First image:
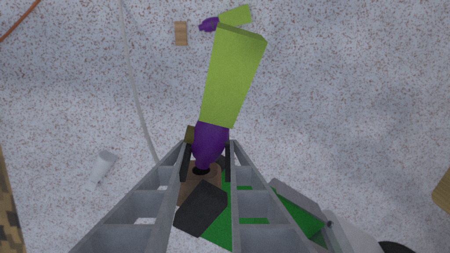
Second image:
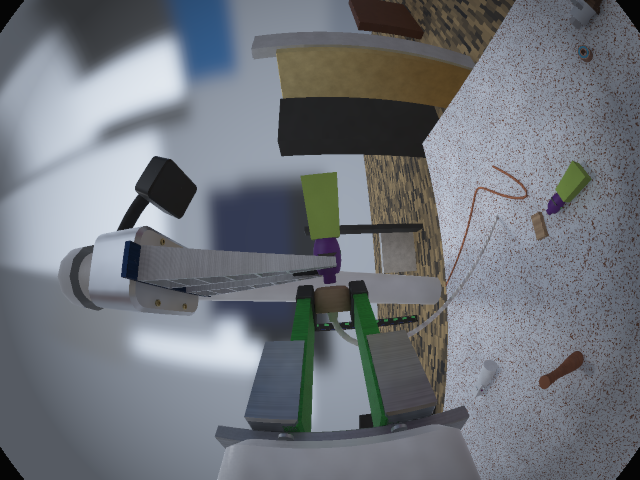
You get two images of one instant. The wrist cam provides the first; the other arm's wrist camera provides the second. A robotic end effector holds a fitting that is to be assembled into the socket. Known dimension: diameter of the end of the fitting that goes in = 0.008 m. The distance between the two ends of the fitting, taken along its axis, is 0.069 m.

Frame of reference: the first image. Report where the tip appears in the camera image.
x=201, y=165
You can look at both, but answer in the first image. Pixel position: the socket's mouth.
x=201, y=169
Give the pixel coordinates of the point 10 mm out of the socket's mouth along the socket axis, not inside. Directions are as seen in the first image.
x=200, y=153
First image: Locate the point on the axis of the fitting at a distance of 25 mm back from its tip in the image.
x=214, y=123
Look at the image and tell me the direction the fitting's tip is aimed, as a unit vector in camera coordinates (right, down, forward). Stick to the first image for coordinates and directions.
[-0.27, 0.86, 0.42]
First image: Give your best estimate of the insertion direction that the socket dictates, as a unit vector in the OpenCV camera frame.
[0.00, 0.90, 0.43]
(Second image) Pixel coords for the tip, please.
x=330, y=282
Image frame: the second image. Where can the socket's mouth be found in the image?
x=330, y=287
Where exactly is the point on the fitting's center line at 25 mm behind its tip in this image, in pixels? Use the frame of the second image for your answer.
x=326, y=244
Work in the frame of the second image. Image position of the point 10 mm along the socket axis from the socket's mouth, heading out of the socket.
x=329, y=272
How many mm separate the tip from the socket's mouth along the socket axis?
3 mm
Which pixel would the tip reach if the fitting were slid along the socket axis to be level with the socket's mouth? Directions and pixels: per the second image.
x=330, y=287
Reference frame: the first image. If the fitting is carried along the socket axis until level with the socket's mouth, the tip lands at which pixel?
x=202, y=170
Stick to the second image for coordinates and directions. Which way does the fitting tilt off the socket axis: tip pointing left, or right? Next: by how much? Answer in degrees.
1° right
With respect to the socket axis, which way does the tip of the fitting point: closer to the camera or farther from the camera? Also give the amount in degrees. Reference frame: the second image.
16° farther
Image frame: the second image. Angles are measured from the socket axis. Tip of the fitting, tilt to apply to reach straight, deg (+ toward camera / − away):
16°
